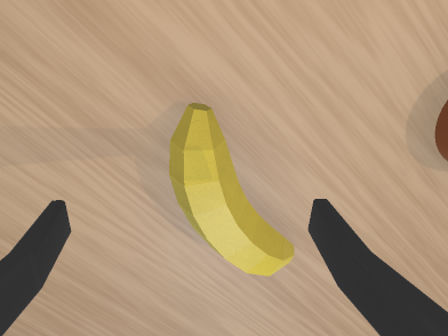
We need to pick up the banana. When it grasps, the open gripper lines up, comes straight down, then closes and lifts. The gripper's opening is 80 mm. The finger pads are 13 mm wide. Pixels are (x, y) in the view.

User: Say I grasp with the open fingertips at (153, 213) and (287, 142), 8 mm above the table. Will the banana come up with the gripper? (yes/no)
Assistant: yes
